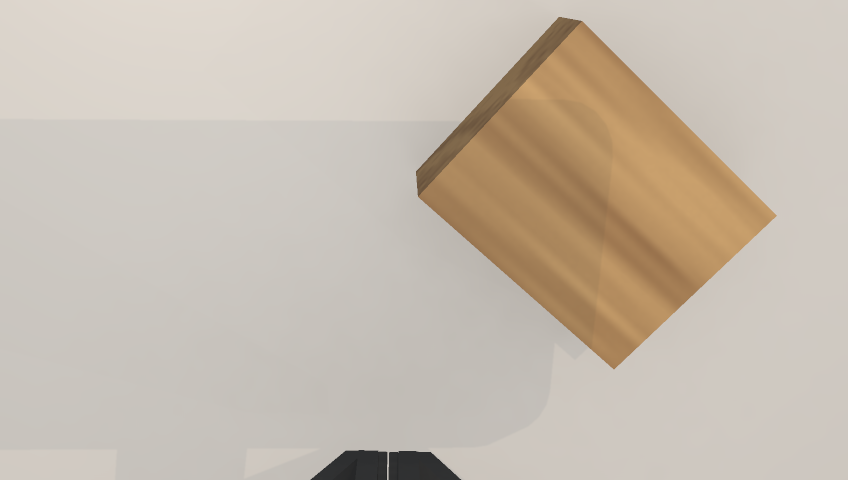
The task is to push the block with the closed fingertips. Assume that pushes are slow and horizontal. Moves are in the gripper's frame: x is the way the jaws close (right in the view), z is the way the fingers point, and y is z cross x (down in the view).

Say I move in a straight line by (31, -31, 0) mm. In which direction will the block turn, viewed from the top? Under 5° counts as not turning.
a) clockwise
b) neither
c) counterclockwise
c

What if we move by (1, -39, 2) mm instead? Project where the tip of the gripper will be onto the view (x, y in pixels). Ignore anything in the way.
(403, 166)
